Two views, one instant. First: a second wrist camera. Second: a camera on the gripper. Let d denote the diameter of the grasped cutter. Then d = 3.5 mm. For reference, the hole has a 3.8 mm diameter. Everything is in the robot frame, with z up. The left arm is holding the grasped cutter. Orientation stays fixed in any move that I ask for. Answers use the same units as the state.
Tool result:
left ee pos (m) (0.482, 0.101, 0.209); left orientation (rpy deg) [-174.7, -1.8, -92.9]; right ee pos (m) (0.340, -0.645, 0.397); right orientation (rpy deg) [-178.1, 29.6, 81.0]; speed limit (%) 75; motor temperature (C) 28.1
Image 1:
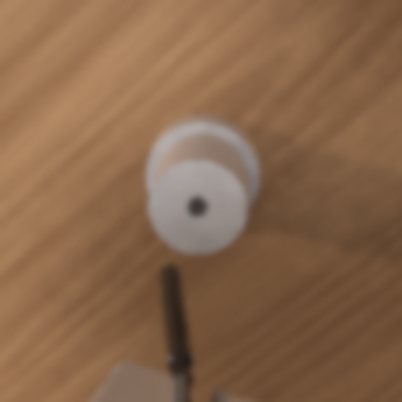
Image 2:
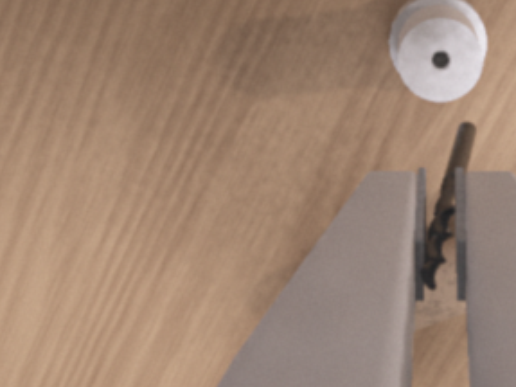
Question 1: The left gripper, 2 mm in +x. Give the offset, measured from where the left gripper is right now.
(0.002, 0.000, 0.000)

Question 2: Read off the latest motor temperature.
28.1 C
